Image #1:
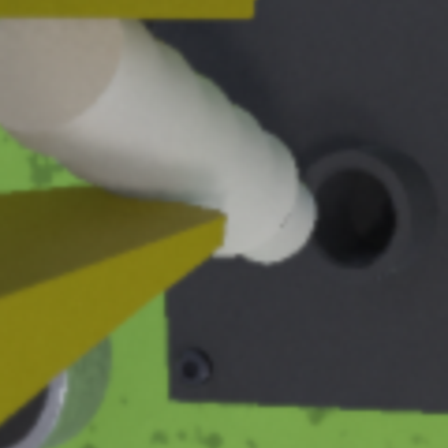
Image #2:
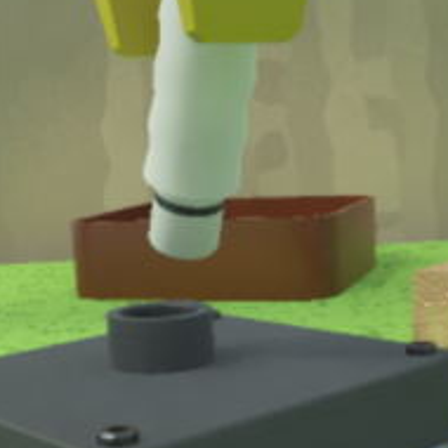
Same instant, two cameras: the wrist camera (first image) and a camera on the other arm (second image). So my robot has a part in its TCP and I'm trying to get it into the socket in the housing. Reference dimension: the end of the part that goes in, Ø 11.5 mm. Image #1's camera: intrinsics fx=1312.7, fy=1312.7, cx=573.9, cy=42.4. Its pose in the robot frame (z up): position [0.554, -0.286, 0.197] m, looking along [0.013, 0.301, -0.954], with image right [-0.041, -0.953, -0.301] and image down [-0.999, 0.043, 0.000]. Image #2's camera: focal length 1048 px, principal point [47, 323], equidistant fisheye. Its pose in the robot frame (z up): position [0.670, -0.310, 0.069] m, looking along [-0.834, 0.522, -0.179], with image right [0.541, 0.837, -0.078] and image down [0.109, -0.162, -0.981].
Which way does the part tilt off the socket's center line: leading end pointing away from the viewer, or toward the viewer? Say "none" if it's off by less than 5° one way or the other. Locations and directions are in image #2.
Away
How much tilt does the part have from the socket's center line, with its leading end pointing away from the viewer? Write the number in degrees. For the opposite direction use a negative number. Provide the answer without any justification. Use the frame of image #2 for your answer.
23
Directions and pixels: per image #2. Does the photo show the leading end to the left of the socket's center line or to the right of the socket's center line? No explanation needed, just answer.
Right
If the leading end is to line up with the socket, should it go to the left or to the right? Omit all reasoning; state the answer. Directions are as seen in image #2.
Left
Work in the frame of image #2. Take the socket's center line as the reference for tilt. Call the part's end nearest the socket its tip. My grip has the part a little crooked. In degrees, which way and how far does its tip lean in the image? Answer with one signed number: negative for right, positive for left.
9°
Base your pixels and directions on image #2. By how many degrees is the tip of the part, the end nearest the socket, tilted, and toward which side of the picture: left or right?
9° to the left
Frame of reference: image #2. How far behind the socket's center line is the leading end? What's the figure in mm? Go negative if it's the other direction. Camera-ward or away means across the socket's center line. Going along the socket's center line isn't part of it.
2
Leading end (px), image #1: [274, 219]
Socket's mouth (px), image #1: [350, 217]
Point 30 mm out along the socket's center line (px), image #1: [226, 251]
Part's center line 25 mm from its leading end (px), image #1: [186, 156]
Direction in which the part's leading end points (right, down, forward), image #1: [0.19, 0.40, 0.90]
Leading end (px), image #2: [183, 242]
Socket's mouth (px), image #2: [159, 310]
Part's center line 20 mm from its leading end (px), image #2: [197, 133]
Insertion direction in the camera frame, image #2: [0.08, 0.98, 0.18]
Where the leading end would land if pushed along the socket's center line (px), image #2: [187, 306]
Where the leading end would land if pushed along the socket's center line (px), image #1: [315, 209]
